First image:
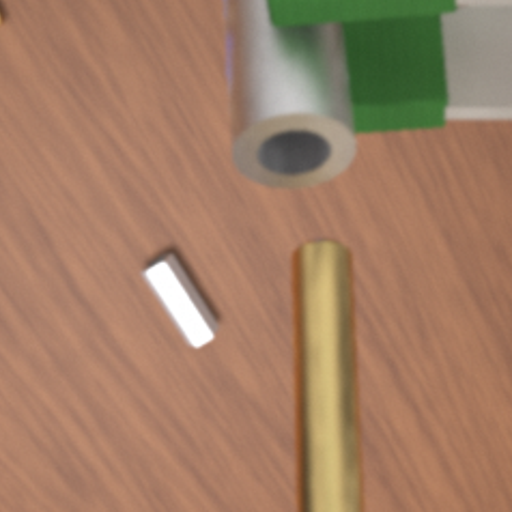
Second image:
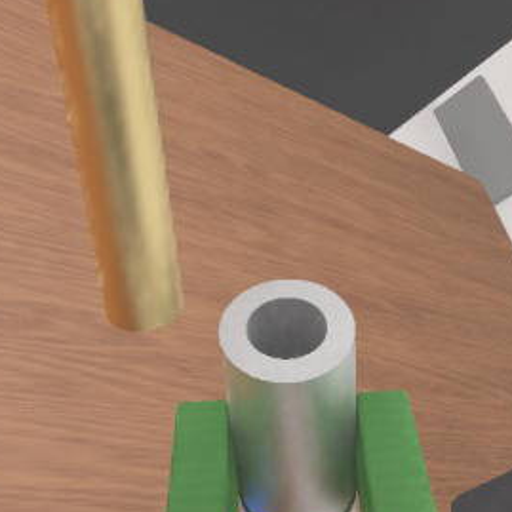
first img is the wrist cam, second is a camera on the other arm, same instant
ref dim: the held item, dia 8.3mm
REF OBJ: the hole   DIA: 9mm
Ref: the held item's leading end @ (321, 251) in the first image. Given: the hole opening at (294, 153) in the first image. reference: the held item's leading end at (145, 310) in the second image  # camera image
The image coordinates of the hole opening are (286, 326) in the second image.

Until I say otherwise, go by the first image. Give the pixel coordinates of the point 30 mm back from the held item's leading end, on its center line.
(329, 466)
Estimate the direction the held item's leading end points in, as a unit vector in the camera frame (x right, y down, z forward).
[-0.02, -0.94, 0.35]
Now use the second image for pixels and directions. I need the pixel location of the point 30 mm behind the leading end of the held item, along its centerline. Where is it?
(102, 48)
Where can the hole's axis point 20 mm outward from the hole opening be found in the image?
(276, 178)
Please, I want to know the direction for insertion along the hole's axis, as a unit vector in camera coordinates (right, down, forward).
[0.07, 0.88, 0.47]
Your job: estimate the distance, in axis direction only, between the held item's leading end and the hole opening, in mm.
5.5 mm
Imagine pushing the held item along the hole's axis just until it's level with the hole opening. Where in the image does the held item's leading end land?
(152, 347)
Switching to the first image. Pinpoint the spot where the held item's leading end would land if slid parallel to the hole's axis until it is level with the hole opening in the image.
(318, 215)
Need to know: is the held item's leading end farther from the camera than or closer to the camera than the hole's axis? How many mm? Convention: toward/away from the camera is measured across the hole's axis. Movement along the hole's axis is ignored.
Farther, 14.7 mm
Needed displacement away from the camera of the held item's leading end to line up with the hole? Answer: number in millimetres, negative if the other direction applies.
-14.7
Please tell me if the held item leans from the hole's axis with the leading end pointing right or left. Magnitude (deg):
Right, 3°
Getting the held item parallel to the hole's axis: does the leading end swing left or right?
Left
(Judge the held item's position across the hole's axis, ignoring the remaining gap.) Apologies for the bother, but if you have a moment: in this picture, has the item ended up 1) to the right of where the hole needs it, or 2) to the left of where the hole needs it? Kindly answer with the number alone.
1
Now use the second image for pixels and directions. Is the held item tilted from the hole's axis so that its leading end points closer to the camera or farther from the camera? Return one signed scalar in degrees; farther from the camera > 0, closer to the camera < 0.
-3
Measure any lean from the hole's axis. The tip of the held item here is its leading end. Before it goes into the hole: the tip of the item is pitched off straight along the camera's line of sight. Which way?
Toward the lens
